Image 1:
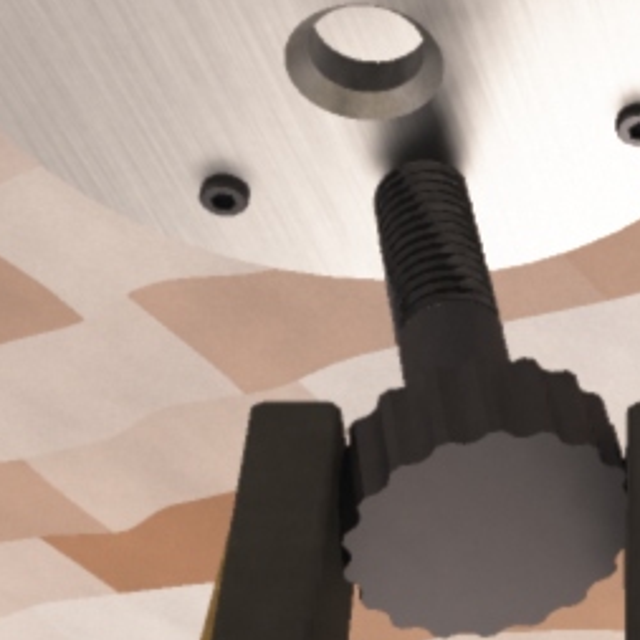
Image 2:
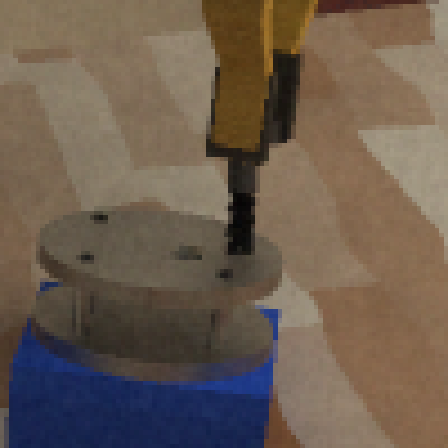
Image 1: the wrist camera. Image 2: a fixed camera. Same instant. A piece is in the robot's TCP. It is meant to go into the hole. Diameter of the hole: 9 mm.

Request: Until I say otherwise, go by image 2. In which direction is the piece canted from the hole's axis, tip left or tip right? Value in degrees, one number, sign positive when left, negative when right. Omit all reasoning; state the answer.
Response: -5
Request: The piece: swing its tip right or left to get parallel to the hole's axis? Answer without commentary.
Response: Left
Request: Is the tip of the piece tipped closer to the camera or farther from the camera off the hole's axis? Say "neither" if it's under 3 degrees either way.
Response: Closer
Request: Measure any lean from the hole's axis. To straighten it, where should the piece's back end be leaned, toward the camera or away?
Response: It should be leaned toward the camera.
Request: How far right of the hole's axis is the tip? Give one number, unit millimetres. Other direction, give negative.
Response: 14.0
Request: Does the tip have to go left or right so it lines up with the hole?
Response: Left
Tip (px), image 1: (420, 195)
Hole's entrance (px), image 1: (364, 63)
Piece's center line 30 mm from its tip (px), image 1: (477, 469)
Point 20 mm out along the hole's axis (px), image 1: (336, 264)
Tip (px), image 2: (240, 255)
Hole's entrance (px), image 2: (188, 252)
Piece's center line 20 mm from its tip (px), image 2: (242, 180)
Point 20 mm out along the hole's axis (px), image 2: (196, 181)
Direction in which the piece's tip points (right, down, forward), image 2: [-0.01, 0.99, 0.15]
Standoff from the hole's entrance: 1.1 mm
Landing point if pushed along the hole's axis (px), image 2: (240, 258)
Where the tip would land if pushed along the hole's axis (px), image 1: (421, 186)
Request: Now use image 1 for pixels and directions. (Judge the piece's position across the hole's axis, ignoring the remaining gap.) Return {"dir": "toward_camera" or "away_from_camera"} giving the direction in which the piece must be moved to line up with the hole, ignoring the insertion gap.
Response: {"dir": "toward_camera"}
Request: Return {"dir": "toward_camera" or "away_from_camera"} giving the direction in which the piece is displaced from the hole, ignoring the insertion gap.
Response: {"dir": "away_from_camera"}
